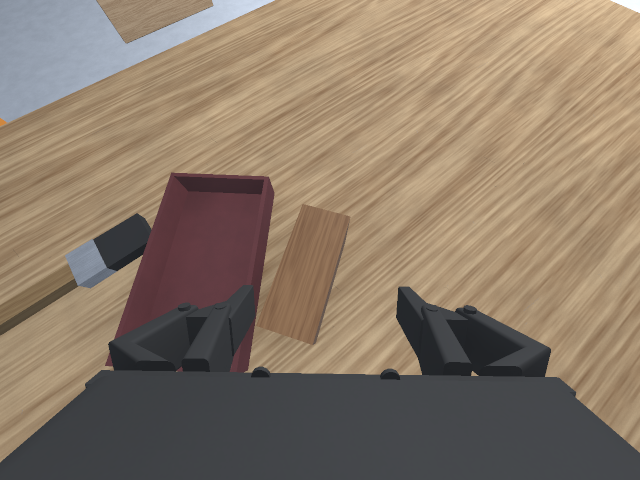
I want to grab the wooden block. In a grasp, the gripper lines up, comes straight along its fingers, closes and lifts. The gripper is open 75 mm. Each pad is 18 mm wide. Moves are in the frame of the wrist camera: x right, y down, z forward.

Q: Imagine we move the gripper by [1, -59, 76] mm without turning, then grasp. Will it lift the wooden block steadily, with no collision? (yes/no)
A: yes

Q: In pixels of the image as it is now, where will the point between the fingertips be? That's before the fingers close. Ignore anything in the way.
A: [324, 208]

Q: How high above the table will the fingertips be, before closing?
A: 46 mm
